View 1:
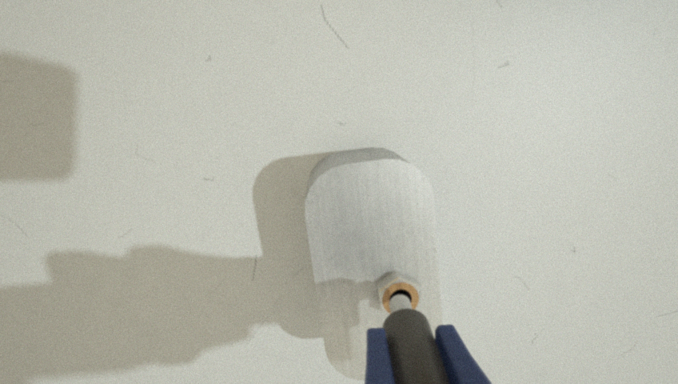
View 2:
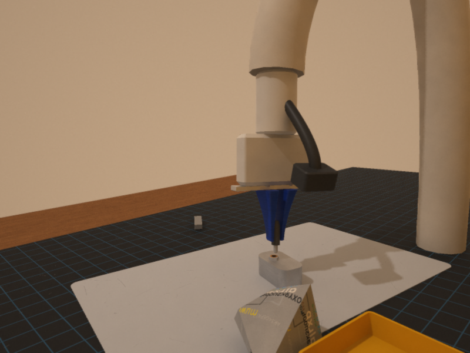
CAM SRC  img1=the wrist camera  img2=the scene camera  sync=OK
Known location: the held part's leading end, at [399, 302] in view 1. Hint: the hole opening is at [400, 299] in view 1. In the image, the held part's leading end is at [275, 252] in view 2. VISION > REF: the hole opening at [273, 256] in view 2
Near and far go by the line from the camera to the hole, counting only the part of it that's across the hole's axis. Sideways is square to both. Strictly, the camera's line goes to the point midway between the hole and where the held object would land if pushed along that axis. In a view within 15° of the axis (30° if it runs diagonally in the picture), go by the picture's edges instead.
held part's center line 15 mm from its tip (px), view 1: [408, 340]
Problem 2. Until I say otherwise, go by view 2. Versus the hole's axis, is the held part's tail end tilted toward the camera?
no
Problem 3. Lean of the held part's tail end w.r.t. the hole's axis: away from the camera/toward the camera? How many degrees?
5.8° away
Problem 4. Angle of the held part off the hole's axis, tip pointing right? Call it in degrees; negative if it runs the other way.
-0.8
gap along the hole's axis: 5 mm
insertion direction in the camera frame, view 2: [0.03, 0.98, 0.18]
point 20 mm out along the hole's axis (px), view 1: [418, 343]
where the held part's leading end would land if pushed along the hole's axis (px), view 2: [275, 256]
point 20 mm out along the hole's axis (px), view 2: [273, 241]
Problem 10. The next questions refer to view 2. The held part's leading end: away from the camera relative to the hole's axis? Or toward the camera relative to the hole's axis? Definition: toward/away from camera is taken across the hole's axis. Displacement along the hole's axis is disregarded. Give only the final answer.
toward
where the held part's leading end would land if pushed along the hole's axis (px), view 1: [395, 292]
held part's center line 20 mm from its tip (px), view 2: [275, 237]
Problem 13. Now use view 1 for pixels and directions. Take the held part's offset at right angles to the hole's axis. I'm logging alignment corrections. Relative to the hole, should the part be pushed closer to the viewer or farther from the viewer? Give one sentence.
It should be pushed farther from the viewer.
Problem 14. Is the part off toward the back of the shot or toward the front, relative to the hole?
Toward the front
